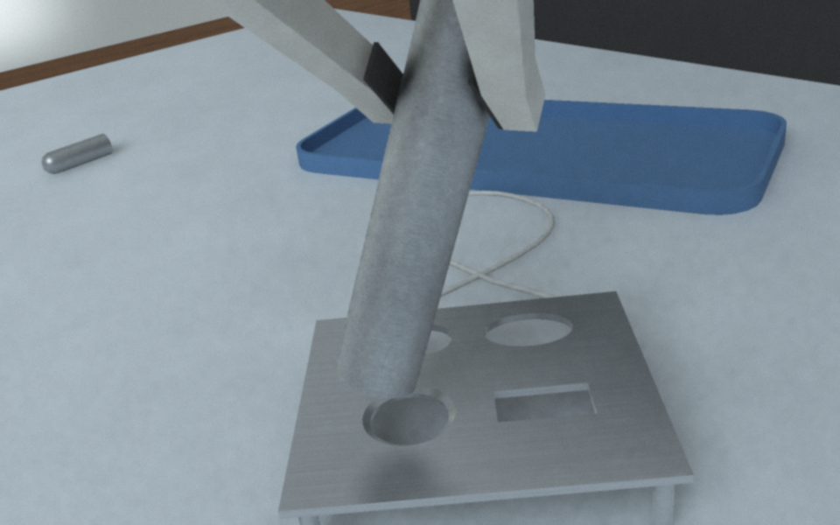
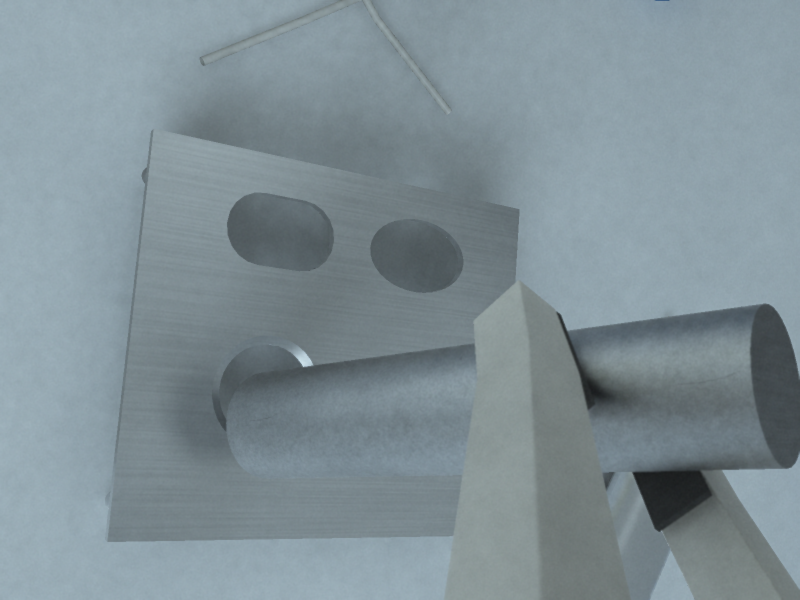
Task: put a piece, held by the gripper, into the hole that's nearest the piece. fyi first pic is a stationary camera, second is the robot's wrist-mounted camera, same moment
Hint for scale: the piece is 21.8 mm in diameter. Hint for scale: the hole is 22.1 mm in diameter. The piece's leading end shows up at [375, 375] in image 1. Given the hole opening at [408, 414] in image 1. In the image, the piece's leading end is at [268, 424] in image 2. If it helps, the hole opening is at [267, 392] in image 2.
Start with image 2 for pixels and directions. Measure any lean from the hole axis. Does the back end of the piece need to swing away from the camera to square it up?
No
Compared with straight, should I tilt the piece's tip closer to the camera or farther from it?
Farther from the camera.
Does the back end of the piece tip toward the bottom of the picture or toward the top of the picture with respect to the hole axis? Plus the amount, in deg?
up, 8°
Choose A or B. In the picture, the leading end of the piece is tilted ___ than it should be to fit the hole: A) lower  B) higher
A
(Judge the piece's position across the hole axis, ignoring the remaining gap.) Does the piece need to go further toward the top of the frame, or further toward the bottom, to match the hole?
Further toward the top
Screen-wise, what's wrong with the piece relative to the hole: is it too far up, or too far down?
It's too far down on the screen.
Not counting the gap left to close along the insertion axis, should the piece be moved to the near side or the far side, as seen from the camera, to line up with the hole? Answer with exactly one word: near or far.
far
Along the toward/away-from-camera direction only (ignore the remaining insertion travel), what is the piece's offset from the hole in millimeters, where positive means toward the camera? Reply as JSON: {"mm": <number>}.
{"mm": 6.0}
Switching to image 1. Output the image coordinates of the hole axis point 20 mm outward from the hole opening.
[400, 355]
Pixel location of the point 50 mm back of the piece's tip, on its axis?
[421, 196]
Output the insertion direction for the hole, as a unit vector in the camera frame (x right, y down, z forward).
[0.11, 0.88, 0.47]
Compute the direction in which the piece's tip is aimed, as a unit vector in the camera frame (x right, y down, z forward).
[-0.24, 0.91, 0.34]
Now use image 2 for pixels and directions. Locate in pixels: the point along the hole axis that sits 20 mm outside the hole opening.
[301, 395]
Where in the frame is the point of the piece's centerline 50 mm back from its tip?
[466, 409]
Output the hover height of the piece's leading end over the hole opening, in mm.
18.7 mm
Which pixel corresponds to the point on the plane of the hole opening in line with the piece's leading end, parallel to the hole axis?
[238, 419]
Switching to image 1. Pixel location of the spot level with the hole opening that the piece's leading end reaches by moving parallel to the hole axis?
[385, 432]
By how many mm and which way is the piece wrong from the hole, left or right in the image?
7.2 mm left
